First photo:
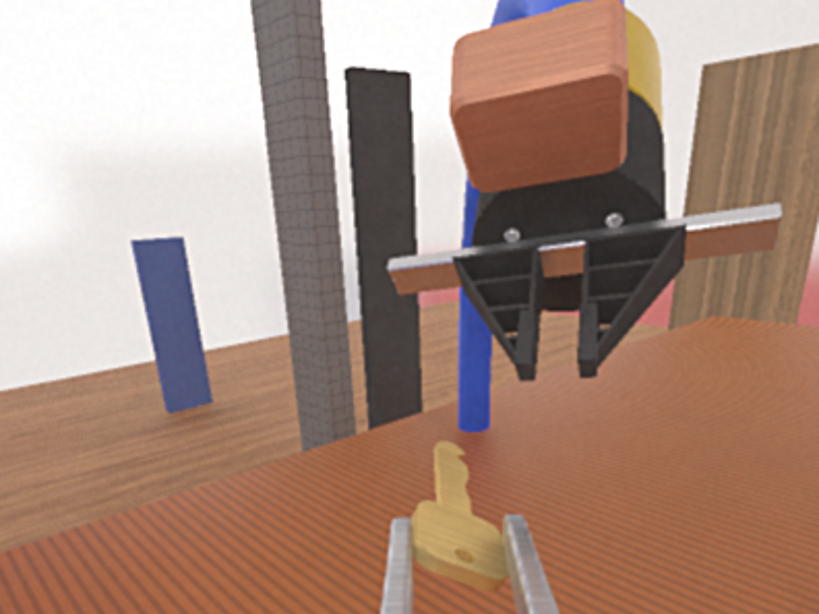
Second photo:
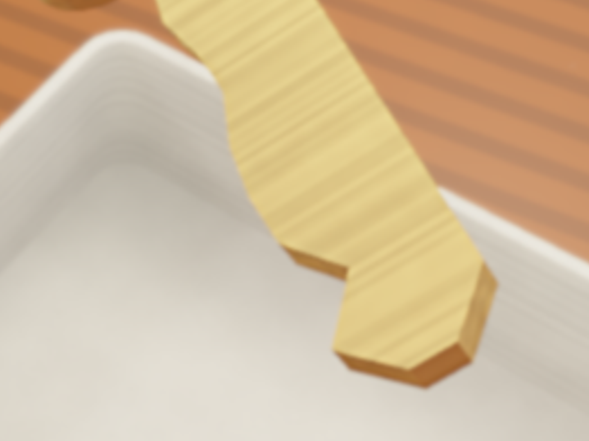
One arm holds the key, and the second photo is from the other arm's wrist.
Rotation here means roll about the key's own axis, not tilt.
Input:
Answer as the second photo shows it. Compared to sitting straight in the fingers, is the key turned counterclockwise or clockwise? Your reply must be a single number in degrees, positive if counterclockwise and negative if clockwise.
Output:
26
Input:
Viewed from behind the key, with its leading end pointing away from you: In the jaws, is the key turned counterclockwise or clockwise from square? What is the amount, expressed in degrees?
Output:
Clockwise, 26°
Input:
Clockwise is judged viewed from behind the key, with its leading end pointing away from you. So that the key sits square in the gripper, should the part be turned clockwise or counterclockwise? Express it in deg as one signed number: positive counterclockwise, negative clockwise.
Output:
26
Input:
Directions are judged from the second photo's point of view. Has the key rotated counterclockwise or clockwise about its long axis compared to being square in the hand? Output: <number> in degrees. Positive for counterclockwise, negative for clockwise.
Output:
26
